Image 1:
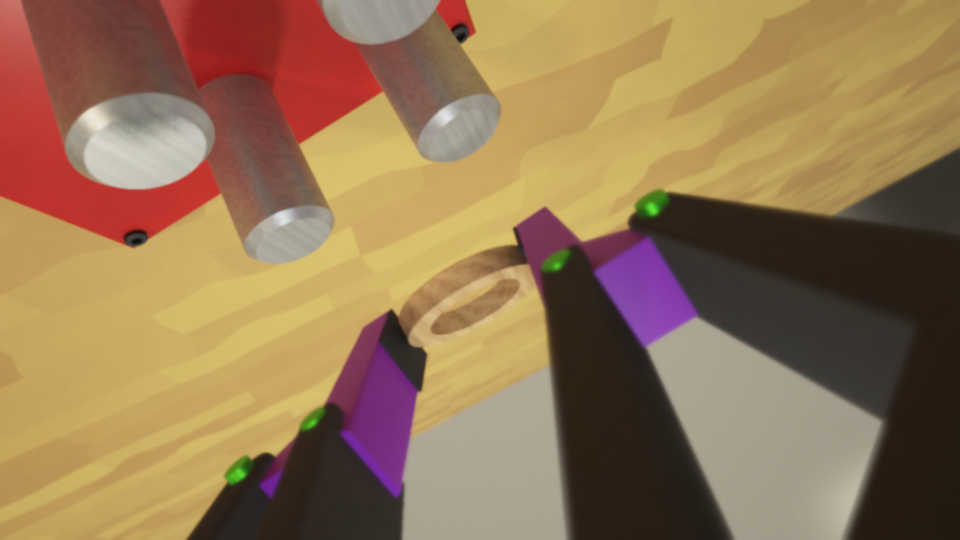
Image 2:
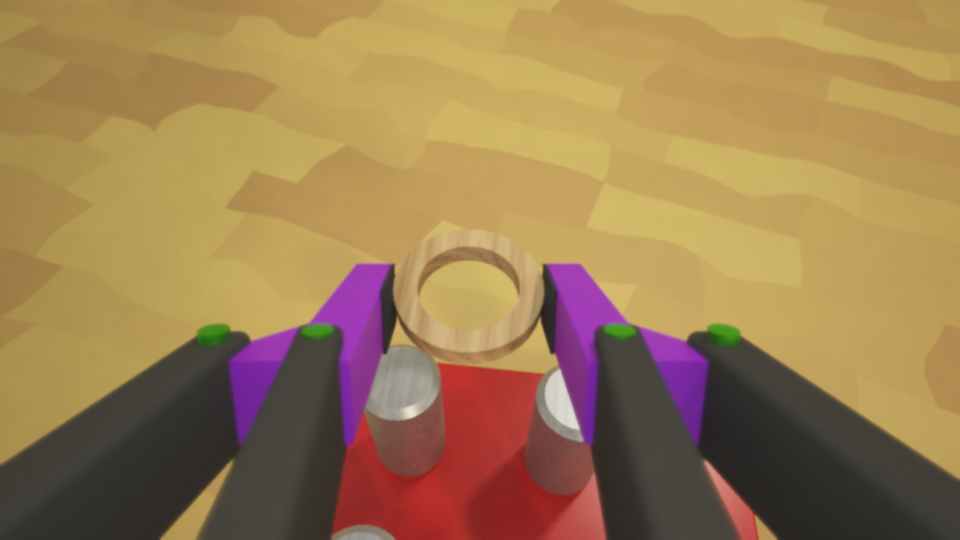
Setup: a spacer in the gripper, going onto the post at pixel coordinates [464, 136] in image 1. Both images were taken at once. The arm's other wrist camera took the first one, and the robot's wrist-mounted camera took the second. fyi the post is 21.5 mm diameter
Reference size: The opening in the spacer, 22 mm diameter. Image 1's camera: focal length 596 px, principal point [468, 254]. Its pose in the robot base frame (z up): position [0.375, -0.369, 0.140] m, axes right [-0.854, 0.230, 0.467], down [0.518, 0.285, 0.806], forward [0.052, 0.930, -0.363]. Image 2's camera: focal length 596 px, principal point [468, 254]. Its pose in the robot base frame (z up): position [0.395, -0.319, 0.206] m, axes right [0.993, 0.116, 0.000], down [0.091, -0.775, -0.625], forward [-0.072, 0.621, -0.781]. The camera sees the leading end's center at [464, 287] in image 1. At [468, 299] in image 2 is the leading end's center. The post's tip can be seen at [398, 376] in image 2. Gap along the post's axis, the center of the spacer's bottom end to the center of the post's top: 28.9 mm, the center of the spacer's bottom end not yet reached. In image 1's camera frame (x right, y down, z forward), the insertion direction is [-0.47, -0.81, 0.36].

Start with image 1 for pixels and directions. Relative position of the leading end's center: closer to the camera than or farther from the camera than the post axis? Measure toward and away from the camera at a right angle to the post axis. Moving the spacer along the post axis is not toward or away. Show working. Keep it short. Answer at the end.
Image 1: leading end at [464, 287], post at [464, 136]
Image 2: leading end at [468, 299], post at [398, 376]
Let g be the gap along the axis, d the offset away from image 1's camera, and s the offset to the right in image 1
s ≈ -17.2 mm
In image 1 it looks 27.3 mm out along the axis: 0.86 g + 0.52 d + 0.04 s = 27.3
In image 2 it looks 12.9 mm out along the axis: 0.47 g + 0.82 d + 0.33 s = 12.9
Solving: g = 28.8 mm, d = 6.1 mm
Answer: Farther

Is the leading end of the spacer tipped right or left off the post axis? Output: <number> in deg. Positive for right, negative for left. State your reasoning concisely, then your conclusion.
Leading end at [464, 287]
10 mm back along its center line: [486, 326]
If it were straight, that would be at [486, 326]
The difference has a component of 0.0 px left
At about 4.69 px/mm, that's 0.0 / 4.69 = 0.0 mm
Its rear end leans asin(0.0 / 10) = 0° that way
Answer: 0

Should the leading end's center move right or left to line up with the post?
Right

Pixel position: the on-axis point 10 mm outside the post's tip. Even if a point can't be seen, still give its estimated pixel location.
[485, 169]

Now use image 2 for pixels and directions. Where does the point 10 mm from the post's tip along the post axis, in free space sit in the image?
[394, 357]

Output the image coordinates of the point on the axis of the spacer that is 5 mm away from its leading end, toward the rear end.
[468, 286]

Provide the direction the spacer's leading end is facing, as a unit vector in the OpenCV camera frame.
[0.00, 0.63, 0.78]

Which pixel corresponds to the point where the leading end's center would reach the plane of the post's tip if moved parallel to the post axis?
[468, 363]

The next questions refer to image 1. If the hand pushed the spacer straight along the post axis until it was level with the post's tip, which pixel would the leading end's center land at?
[407, 186]

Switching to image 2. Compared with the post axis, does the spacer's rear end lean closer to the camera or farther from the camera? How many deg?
0°
